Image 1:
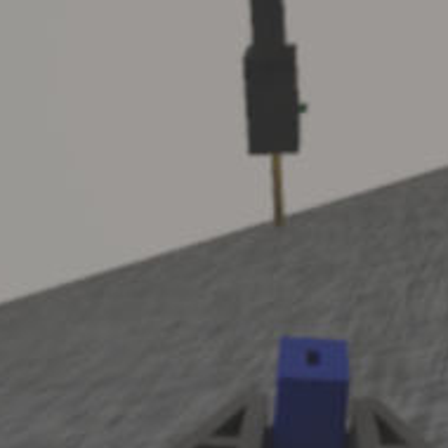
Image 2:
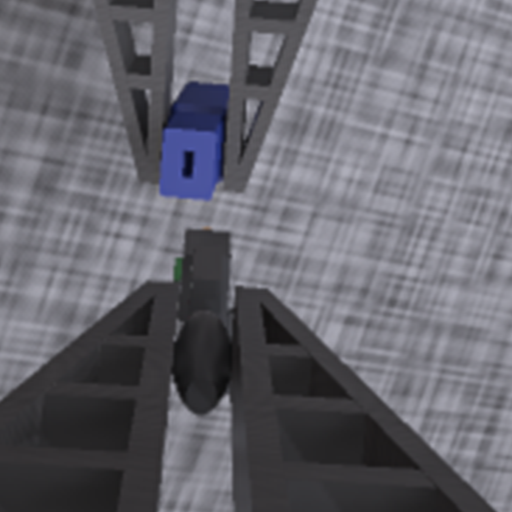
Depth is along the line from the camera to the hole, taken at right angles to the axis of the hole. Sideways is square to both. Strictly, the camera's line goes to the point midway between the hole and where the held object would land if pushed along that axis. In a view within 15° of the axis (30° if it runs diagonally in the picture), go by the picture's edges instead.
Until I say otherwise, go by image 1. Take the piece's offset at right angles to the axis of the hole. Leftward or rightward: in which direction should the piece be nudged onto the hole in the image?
Rightward
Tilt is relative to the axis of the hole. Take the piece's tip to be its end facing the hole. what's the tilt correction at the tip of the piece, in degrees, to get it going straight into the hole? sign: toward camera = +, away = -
+6°
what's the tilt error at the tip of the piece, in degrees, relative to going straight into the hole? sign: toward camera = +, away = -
-6°
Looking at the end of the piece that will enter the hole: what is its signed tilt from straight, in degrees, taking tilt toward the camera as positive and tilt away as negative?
-6°
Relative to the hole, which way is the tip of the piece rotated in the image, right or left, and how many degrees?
Right, 6 degrees
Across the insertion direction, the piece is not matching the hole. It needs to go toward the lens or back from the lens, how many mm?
Toward the lens, 8.5 mm.
